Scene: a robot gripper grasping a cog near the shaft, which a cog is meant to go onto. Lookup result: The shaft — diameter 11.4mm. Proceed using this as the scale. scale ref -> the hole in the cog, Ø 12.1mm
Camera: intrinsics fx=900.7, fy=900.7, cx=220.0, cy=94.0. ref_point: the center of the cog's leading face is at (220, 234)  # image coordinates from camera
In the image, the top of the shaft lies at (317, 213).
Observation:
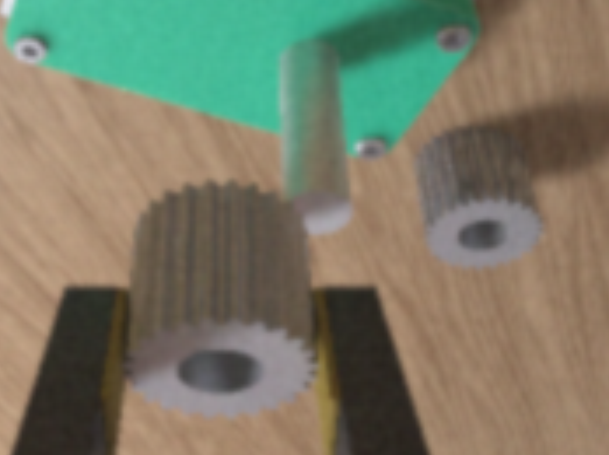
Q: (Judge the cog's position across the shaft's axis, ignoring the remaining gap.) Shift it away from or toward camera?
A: Away

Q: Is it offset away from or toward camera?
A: Toward

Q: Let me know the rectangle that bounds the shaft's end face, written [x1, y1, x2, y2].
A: [282, 191, 351, 234]

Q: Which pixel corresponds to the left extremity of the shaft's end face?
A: (282, 213)

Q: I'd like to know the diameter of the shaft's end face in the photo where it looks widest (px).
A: 69

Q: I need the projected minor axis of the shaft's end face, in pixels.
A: 43

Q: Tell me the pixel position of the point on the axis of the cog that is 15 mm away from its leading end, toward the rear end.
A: (220, 320)

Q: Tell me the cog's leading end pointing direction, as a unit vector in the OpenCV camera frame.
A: [0.00, -0.70, 0.72]

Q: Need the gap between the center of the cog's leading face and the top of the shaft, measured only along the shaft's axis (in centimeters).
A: 0.91

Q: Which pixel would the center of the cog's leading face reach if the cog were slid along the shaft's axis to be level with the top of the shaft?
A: (222, 189)

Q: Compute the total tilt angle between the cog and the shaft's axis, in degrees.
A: 2
